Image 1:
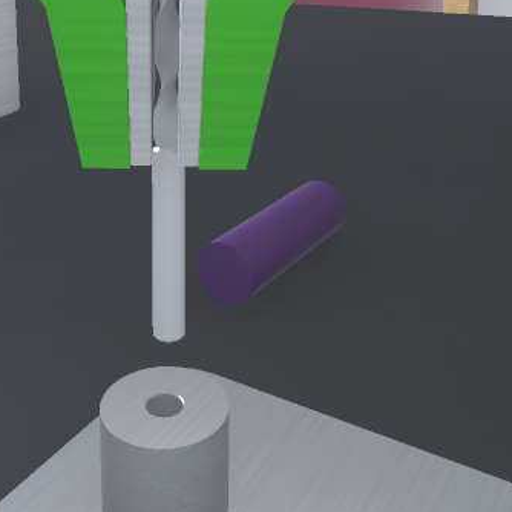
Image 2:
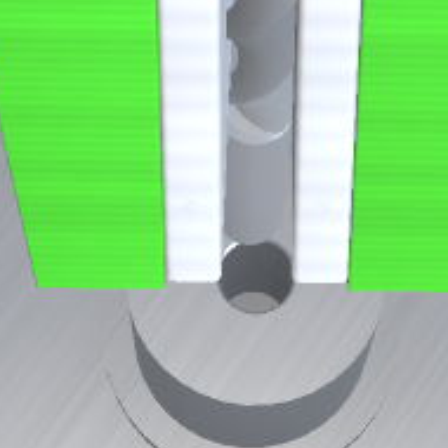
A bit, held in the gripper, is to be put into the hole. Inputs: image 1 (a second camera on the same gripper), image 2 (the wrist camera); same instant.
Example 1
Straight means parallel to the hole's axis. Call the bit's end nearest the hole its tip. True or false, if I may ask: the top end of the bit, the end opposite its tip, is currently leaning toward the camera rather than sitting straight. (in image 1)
False

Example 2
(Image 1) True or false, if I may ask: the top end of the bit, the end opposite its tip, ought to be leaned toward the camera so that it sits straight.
True

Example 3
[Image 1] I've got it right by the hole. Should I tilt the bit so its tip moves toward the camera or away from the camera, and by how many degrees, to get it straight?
Tip away from the camera, 4°

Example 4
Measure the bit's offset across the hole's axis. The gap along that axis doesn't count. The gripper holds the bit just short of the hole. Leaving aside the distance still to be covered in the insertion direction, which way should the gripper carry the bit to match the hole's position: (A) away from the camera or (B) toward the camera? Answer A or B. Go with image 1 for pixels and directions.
A

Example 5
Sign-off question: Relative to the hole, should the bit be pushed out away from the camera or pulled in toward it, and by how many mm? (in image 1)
Out away from the camera, 1.0 mm
